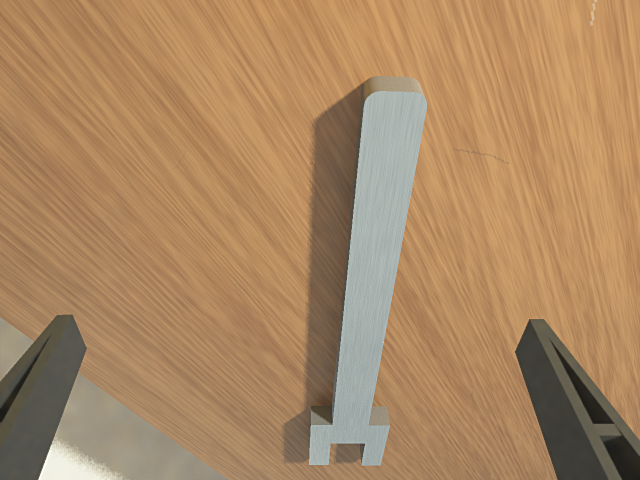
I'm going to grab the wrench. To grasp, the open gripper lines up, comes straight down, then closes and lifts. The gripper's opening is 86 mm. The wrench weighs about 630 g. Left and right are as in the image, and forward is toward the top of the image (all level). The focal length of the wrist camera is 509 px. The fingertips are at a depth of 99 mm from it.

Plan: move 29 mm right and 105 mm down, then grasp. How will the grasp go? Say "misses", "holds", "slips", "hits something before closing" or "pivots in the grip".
pivots in the grip
